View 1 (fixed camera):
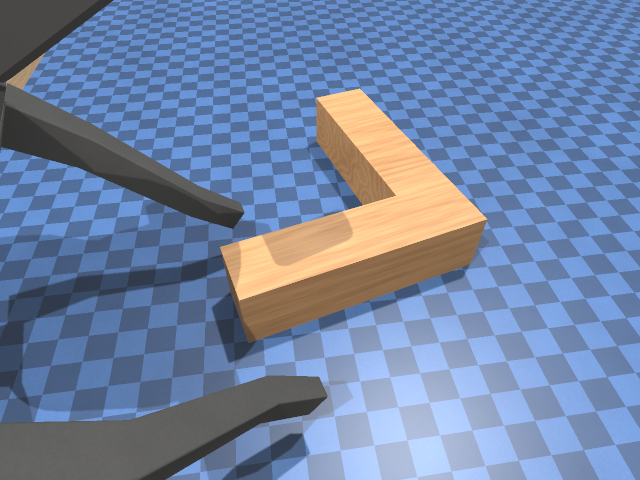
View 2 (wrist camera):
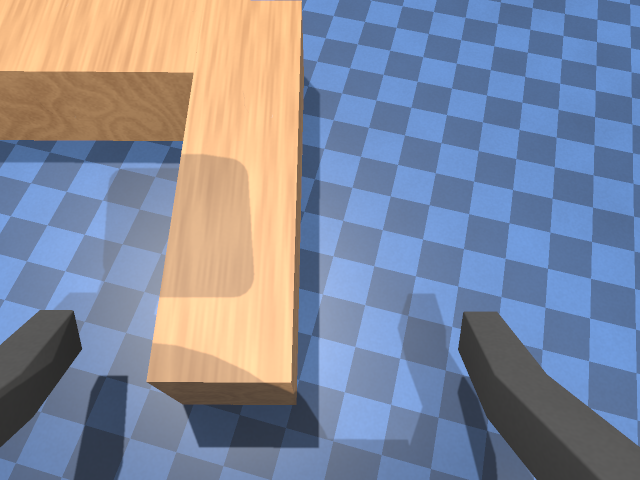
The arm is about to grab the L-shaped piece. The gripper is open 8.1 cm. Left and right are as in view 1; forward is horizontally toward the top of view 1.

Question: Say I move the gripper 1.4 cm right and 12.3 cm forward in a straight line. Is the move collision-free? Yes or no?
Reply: No
